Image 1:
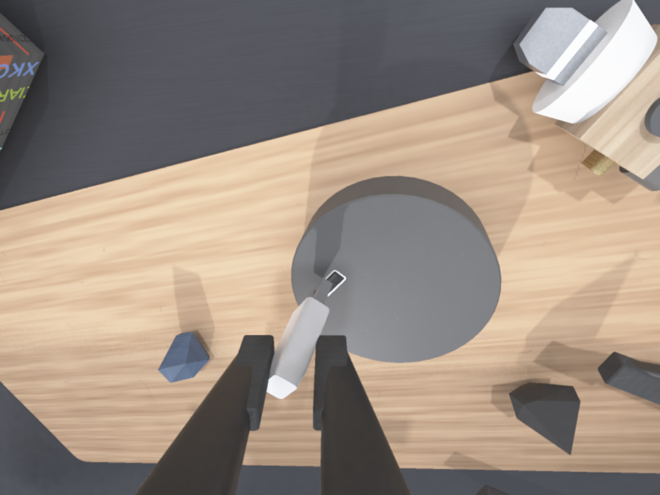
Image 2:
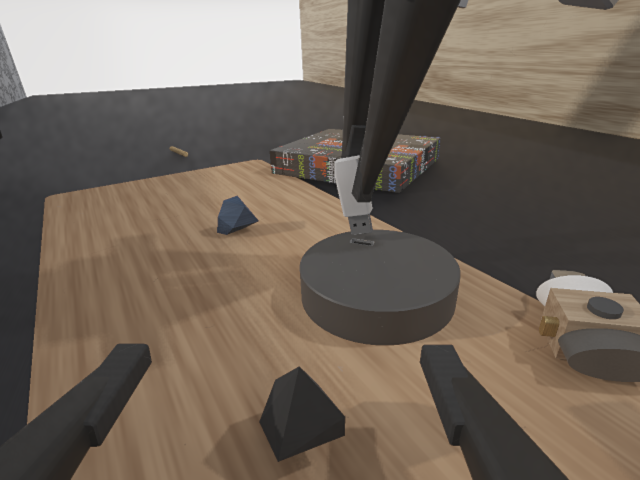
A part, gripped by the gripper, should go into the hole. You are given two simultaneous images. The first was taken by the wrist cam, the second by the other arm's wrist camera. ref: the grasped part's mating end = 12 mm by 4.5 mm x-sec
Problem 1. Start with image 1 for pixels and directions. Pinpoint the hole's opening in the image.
(330, 283)

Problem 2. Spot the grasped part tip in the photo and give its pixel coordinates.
(320, 287)

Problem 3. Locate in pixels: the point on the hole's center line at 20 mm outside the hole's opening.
(320, 317)

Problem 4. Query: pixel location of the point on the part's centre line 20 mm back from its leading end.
(303, 328)

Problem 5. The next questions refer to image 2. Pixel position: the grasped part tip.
(362, 232)

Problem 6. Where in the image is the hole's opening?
(362, 242)

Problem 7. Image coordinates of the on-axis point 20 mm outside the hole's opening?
(362, 209)

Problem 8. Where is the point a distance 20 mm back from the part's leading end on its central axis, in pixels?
(355, 199)

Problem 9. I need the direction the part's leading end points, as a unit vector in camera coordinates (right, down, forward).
[0.22, 0.89, 0.39]

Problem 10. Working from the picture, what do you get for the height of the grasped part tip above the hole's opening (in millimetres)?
5 mm

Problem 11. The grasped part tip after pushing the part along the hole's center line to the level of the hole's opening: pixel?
(362, 239)

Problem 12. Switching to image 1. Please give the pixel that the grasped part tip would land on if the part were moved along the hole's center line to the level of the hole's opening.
(323, 280)

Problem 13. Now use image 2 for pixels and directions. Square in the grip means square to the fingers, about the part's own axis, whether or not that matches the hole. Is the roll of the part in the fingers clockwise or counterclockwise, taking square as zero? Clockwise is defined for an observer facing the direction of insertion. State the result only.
Clockwise

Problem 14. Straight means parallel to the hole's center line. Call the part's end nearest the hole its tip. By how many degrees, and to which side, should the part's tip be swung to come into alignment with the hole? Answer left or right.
11.6 degrees, left

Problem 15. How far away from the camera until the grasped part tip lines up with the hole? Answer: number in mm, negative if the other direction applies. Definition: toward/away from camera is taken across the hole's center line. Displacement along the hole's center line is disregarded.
-3

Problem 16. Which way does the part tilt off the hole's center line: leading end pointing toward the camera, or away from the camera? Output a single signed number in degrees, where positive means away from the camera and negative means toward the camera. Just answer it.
-2.8

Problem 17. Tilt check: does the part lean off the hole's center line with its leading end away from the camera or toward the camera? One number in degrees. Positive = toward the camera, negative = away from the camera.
2.8
